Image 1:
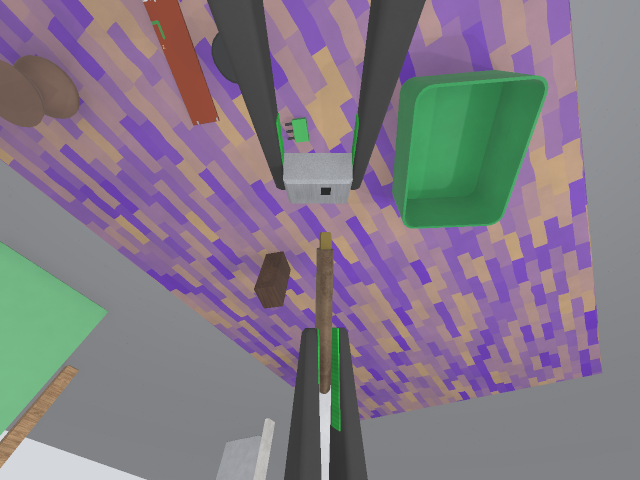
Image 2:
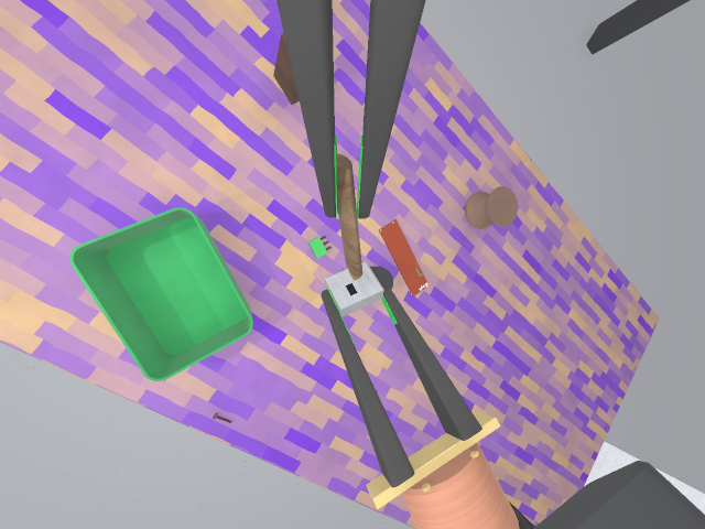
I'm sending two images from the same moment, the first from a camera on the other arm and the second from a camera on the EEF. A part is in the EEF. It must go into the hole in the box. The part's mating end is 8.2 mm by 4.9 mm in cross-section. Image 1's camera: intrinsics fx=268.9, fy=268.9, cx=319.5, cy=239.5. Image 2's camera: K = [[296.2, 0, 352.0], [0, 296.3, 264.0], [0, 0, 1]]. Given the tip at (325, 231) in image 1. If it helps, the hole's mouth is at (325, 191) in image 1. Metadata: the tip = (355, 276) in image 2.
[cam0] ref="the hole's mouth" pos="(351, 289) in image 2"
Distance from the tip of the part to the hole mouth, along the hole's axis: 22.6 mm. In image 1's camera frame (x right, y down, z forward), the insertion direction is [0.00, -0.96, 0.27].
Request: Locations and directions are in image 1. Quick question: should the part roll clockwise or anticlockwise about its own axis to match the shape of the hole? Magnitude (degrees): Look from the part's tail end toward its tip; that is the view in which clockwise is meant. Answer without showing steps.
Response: Anticlockwise, 5 degrees
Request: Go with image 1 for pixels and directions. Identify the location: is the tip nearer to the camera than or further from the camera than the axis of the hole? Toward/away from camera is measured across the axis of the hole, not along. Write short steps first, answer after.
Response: Image 1: tip at (325, 231), hole at (325, 191)
Image 2: tip at (355, 276), hole at (351, 289)
Let g be the gap along the axis, d the offset away from image 1's camera, and s the offset to the right in image 1
s ≈ -0.3 mm
In image 1 it looks 19.0 mm out along the axis: 0.9 g + 0.44 d = 19.0
In image 2 it looks 8.2 mm out along the axis: 0.46 g + 0.76 d - 0.45 s = 8.2
Solving: g = 22.6 mm, d = -3.1 mm
Answer: Nearer
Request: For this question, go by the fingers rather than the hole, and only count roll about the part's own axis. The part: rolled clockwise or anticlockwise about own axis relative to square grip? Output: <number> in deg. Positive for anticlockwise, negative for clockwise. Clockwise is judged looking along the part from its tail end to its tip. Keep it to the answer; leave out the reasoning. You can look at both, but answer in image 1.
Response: 22
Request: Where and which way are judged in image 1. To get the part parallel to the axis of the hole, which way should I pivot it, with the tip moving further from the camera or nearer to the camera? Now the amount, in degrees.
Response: Further, 18 degrees
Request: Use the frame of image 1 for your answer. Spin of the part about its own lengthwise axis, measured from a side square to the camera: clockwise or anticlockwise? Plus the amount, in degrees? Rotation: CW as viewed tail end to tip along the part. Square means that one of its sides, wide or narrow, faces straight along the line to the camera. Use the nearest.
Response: Clockwise, 6 degrees
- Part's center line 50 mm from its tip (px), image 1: (323, 335)
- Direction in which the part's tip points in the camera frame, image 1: [0.02, -1.00, -0.04]
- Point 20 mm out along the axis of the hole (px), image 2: (352, 274)
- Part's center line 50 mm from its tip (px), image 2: (346, 204)
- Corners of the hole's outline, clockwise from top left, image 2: (345, 285), (351, 283), (357, 292), (350, 295)
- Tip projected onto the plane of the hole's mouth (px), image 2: (353, 292)
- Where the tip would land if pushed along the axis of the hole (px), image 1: (325, 188)
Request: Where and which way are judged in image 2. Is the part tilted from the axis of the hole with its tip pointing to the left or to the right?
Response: Right
